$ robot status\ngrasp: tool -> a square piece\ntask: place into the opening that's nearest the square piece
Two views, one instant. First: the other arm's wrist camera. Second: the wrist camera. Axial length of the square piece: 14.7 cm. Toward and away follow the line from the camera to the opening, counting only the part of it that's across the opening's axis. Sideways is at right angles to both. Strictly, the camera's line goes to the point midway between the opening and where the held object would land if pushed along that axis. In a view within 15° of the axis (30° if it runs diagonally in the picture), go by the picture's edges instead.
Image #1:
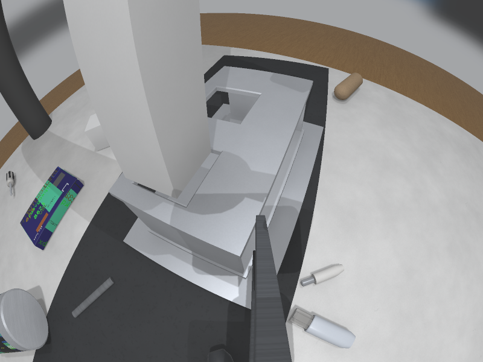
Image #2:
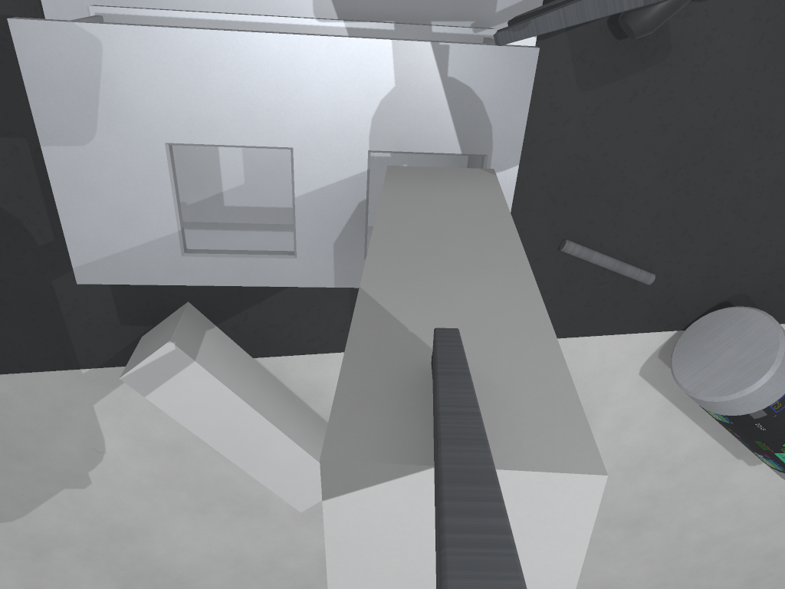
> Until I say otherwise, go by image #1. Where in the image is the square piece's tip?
[167, 164]
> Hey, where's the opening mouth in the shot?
[175, 166]
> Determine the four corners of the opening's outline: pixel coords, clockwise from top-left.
[169, 136], [221, 150], [185, 206], [132, 182]
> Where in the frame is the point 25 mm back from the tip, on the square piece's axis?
[158, 130]
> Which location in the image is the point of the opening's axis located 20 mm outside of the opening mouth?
[165, 144]
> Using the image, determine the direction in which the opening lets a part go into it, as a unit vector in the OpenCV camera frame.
[0.06, 0.57, 0.82]
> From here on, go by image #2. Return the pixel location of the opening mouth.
[423, 209]
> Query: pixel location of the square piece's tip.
[437, 217]
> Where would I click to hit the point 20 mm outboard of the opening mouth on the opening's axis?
[430, 230]
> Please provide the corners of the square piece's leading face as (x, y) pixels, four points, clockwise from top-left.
[387, 165], [494, 168], [483, 265], [386, 261]
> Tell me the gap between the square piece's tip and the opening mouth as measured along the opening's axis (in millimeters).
7.3
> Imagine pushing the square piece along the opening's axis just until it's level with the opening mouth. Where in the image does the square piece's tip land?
[434, 210]
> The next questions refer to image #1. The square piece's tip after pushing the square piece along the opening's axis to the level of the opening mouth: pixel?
[171, 171]
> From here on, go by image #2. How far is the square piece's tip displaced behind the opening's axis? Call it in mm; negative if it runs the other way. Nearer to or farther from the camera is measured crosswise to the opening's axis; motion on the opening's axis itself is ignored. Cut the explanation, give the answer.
+2.0
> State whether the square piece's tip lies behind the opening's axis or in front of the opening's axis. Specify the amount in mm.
2.0 mm behind
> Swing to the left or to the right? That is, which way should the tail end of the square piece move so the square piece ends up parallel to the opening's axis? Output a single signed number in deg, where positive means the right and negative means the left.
+6.3
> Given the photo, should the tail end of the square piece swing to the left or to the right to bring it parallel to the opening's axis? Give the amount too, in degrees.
6.3° right
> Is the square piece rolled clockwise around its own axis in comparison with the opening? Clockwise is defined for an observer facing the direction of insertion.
No
